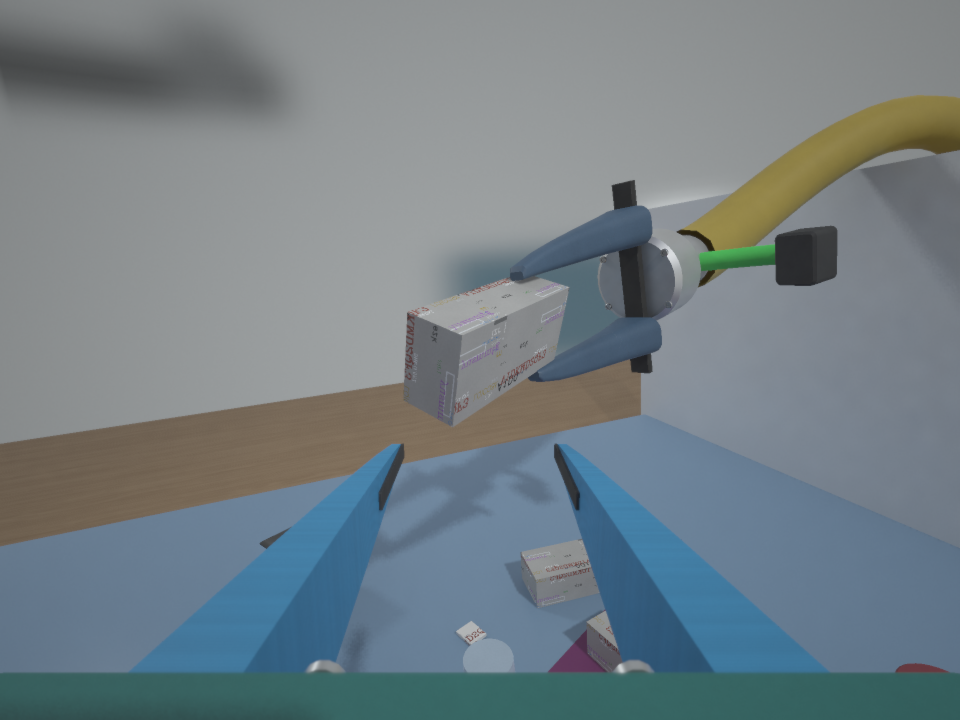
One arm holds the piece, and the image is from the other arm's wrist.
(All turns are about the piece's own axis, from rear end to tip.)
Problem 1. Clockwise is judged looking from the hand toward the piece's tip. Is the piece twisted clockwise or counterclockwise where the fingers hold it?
counterclockwise
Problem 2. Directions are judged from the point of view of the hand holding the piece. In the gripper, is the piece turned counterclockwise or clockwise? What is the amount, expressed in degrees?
21 deg counterclockwise
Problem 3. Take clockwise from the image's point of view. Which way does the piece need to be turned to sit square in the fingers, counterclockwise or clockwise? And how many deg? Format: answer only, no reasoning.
21 deg counterclockwise
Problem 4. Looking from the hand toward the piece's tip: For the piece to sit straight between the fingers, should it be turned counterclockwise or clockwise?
clockwise
